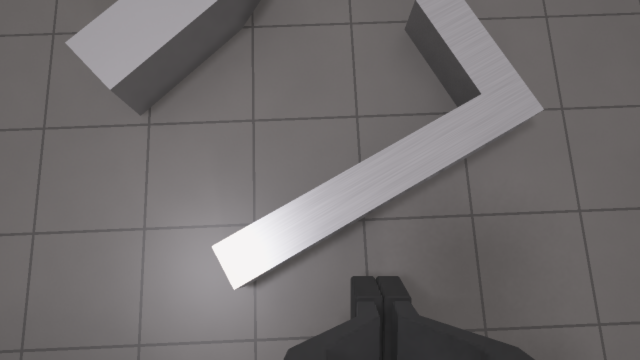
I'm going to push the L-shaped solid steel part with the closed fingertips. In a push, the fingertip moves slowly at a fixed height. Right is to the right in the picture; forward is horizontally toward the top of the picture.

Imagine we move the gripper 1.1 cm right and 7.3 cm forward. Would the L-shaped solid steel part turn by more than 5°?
Yes
